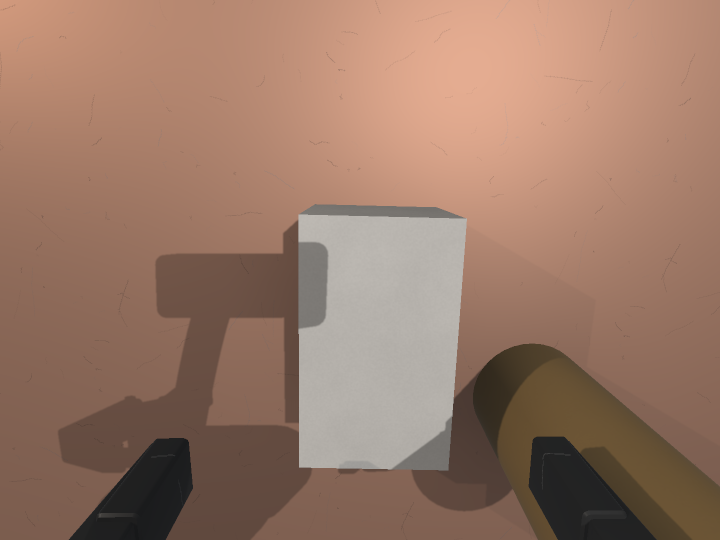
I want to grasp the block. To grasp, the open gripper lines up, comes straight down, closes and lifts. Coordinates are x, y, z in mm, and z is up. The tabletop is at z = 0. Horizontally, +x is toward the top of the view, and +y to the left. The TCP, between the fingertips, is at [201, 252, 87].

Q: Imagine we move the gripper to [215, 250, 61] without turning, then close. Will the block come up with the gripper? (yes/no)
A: no
